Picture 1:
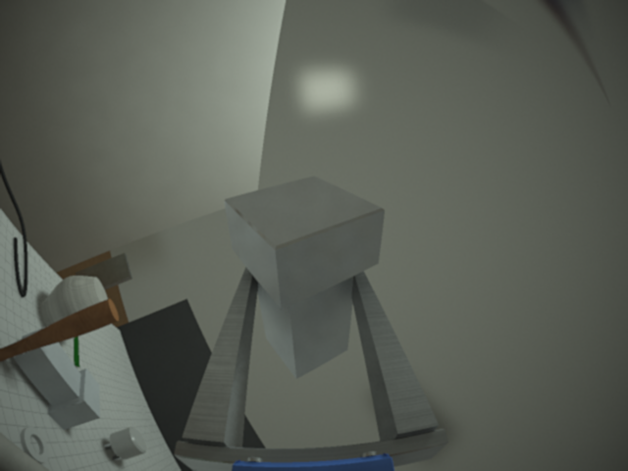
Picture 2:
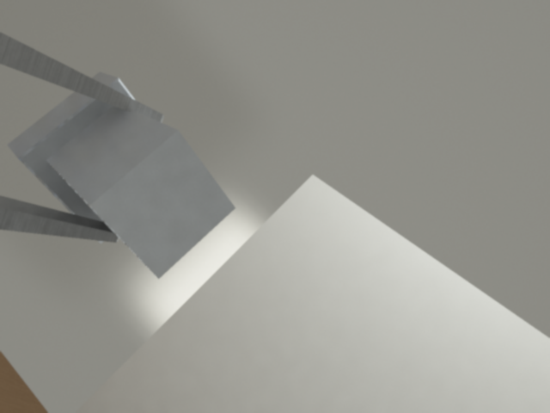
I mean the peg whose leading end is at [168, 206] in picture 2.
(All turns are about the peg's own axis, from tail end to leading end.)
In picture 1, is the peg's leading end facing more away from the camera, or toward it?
away

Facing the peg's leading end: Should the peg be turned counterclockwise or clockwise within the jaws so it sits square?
counterclockwise
